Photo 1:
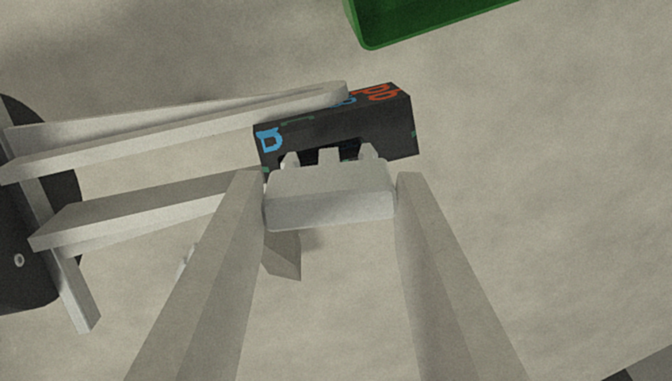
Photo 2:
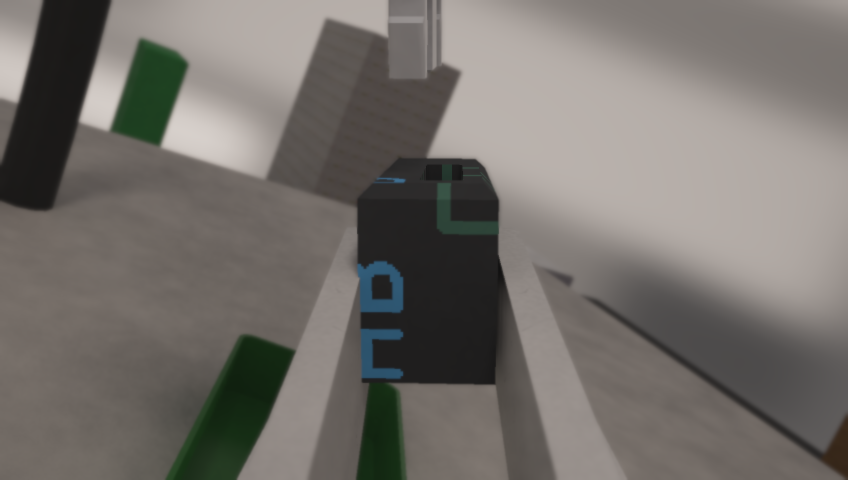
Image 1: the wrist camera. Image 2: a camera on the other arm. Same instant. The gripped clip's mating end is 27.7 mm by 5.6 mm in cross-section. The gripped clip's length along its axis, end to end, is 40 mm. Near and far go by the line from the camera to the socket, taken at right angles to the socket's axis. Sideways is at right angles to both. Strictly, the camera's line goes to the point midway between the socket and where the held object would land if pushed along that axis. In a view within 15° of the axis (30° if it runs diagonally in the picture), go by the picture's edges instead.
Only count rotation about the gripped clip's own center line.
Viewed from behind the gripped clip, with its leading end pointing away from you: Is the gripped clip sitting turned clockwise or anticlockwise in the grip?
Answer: Anticlockwise
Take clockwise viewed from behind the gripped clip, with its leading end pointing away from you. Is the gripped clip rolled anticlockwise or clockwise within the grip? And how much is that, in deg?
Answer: Anticlockwise, 8 deg
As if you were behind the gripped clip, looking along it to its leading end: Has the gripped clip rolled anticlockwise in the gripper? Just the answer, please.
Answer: Yes
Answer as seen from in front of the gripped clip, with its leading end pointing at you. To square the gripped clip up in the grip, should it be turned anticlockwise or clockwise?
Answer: Anticlockwise
